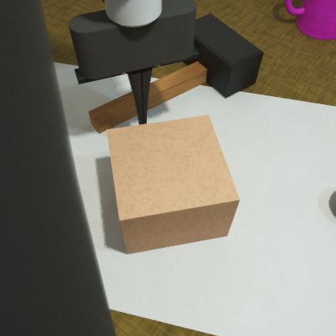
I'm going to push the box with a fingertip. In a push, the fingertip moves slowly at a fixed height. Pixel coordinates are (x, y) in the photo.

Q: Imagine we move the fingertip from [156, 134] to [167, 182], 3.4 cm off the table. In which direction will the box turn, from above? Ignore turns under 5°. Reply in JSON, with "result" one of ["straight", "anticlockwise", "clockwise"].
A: {"result": "straight"}

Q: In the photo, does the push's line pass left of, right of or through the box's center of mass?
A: Through it

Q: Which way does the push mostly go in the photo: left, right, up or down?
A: down
